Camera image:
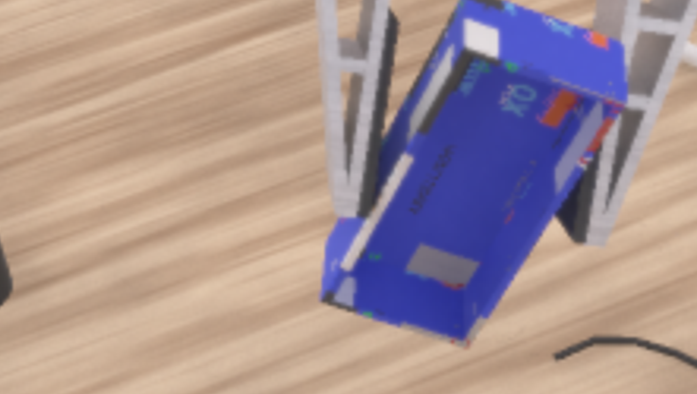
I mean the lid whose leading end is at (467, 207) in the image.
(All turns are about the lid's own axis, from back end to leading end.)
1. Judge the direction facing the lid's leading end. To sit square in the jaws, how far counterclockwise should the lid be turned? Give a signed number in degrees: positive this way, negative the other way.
12.2

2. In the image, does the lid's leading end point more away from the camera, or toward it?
toward

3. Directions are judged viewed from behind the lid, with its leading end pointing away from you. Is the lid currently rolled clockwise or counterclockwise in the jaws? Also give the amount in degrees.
counterclockwise, 12.2°

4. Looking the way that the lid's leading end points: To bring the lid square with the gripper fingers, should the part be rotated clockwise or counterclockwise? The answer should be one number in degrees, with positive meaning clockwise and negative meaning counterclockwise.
12.2

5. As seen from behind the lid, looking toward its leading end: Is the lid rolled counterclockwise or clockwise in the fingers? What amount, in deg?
counterclockwise, 12.2°
